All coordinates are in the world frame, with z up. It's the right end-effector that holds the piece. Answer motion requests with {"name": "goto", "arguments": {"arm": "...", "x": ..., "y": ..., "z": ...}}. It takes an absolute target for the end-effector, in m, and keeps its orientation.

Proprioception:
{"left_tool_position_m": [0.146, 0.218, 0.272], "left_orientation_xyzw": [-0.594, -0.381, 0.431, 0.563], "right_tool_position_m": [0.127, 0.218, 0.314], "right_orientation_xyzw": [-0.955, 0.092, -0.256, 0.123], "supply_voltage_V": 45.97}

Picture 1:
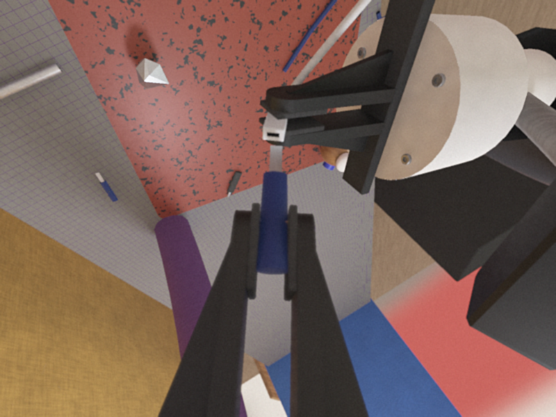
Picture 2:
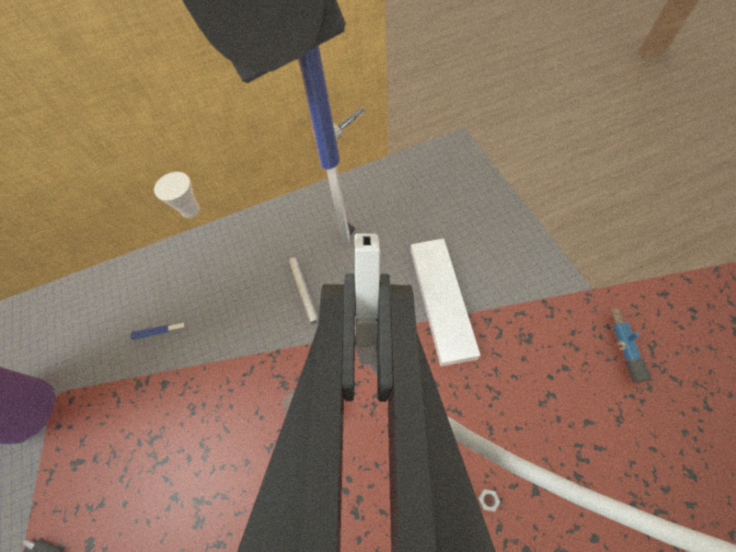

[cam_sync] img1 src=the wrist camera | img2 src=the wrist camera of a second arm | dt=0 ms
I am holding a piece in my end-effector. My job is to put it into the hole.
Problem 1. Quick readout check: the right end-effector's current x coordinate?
0.127
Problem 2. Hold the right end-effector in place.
{"name": "goto", "arguments": {"arm": "right", "x": 0.127, "y": 0.218, "z": 0.314}}
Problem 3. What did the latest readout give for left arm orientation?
[-0.594, -0.381, 0.431, 0.563]
